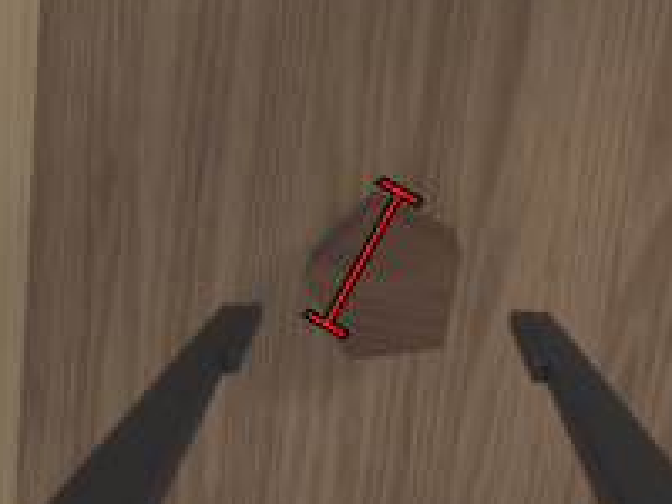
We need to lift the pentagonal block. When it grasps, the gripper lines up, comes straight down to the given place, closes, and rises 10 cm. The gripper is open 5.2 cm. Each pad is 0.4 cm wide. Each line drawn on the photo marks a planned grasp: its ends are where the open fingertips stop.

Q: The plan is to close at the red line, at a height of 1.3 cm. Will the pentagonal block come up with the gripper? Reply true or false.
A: true
